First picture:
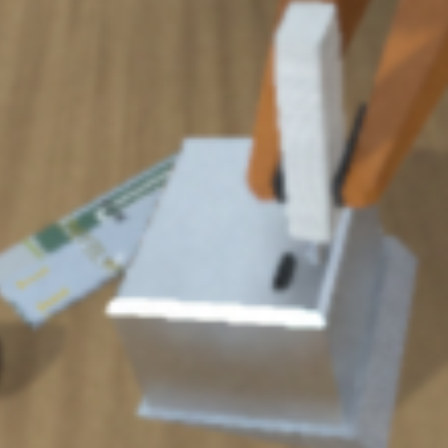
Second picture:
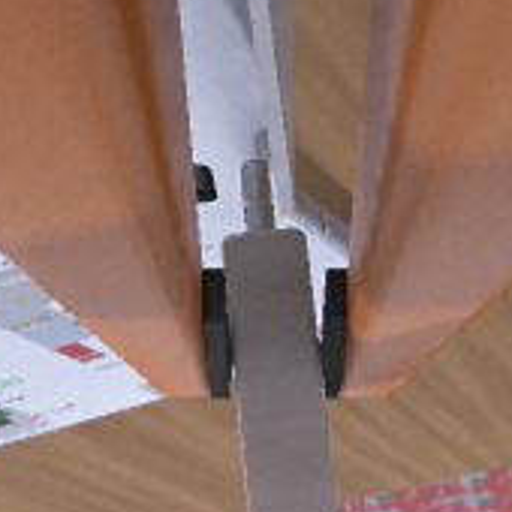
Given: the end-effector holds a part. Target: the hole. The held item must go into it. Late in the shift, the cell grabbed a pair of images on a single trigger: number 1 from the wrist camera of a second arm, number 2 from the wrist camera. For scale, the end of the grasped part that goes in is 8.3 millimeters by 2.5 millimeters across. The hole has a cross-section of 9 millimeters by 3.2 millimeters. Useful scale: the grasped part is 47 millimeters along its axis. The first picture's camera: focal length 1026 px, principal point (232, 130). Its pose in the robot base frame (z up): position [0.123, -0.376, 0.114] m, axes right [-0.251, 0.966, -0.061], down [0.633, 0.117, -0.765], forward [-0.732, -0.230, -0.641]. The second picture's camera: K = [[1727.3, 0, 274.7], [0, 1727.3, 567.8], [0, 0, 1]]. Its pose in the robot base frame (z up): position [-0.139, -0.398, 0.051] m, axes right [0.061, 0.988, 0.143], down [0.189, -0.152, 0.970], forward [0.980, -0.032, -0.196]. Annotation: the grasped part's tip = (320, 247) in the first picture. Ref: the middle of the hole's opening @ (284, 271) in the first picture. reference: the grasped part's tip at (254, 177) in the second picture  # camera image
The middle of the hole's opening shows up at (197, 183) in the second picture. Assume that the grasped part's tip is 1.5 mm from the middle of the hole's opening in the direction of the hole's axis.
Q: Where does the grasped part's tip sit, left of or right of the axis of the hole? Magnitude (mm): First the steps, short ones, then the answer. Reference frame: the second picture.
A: Tip at (254, 177), hole at (197, 183)
Gap along the axis ≈ 1.5 mm
Pushed straight in, it lands at (254, 161)
Its miss has a component of 56.7 px right
Scale that way ≈ 11.05 px/mm
Offset = 56.7 / 11.05 = 5.1 mm
=> right, 5.1 mm
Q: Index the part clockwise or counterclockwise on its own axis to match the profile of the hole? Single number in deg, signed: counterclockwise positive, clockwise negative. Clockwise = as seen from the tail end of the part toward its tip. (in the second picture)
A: 3
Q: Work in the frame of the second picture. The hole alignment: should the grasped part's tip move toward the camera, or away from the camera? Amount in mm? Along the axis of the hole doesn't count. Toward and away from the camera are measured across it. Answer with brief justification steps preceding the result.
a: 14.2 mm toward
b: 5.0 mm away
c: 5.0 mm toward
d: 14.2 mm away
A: The second picture: tip at (254, 177), hole at (197, 183)
The first picture: tip at (320, 247), hole at (284, 271)
Let g be the gap along the axis, d the offset away from the second picture's camera, and s the offset to the right in the second picture
s ≈ 5.1 mm
In the second picture it looks -0.7 mm out along the axis: 0.92 g + 0.4 d - 0.01 s = -0.7
In the first picture it looks 2.5 mm out along the axis: 0.7 g - 0.63 d - 0.33 s = 2.5
Solving: g = 1.5 mm, d = -5.0 mm
=> b
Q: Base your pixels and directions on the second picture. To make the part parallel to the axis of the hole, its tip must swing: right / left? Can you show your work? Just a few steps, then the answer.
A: Tip at (254, 177)
20 mm back along its center line: (279, 393)
If it were straight, that would be at (254, 393)
The difference has a component of 25.0 px right
At about 11.51 px/mm, that's 25.0 / 11.51 = 2.2 mm
Its tail end leans asin(2.2 / 20) = 6° that way, so its tip points left
=> right
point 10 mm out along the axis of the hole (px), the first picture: (274, 229)
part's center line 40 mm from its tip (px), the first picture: (308, 58)
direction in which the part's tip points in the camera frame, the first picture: [0.10, 0.76, 0.65]
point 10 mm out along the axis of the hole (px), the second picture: (196, 287)
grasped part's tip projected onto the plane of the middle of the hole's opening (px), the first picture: (321, 254)
